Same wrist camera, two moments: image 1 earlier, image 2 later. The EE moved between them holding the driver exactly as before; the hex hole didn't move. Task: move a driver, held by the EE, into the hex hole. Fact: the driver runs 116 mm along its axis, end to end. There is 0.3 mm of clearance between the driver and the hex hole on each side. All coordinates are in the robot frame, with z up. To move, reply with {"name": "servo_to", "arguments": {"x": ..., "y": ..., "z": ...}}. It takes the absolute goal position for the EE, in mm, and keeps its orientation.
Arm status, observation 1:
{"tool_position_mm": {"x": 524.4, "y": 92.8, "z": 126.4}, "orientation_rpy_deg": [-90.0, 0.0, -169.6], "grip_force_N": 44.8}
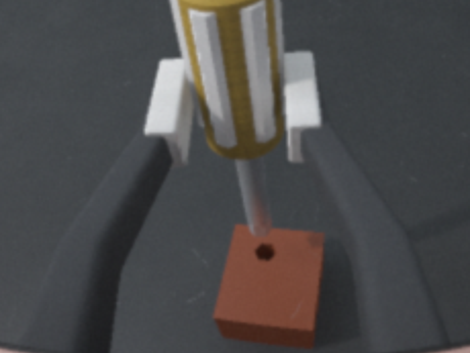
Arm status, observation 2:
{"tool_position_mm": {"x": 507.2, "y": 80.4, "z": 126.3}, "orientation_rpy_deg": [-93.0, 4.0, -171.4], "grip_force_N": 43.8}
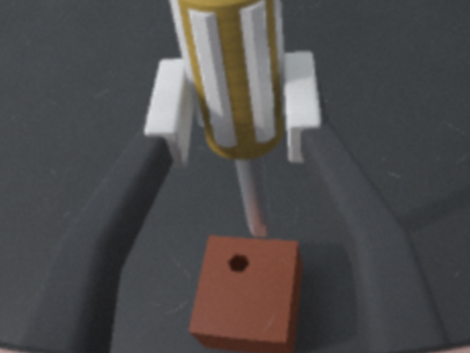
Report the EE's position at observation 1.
{"x": 524.4, "y": 92.8, "z": 126.4}
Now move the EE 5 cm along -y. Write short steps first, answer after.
Now at {"x": 507.2, "y": 80.4, "z": 126.3}
Move by {"x": 0.0, "y": -50.0, "z": 0.0}
x: 507.2 + 0.0 = 507.2
y: 80.4 - 50.0 = 30.4
z: 126.3 + 0.0 = 126.3
So: {"name": "servo_to", "arguments": {"x": 507.2, "y": 30.4, "z": 126.3}}
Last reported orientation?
[-93.0, 4.0, -171.4]
